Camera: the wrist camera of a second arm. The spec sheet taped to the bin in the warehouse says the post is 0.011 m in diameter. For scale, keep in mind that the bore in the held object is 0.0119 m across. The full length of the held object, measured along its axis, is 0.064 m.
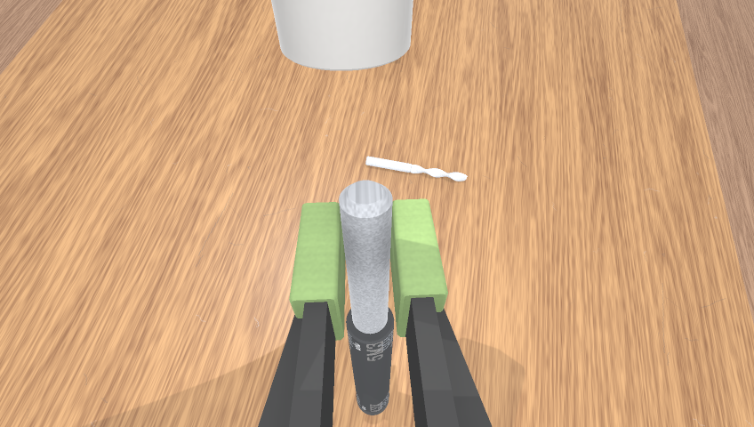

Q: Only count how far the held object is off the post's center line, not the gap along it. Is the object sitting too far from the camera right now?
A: Yes
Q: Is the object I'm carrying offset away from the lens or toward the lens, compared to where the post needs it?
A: It's offset away from the lens.
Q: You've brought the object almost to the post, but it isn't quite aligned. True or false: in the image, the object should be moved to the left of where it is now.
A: False
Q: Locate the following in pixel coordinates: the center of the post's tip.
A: (365, 191)
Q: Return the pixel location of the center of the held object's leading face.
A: (346, 44)
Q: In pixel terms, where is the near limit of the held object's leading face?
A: (346, 71)
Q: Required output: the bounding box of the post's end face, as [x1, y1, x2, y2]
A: [347, 180, 383, 204]
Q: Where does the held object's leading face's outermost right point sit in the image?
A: (409, 43)
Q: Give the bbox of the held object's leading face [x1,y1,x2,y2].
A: [281, 23, 410, 71]
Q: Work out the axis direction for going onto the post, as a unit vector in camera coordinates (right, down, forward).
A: [0.00, 0.70, 0.72]
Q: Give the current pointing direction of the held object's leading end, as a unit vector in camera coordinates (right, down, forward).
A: [0.00, 0.70, 0.72]
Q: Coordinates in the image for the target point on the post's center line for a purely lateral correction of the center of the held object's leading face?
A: (360, 47)
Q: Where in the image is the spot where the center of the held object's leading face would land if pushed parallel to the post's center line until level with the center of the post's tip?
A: (355, 187)
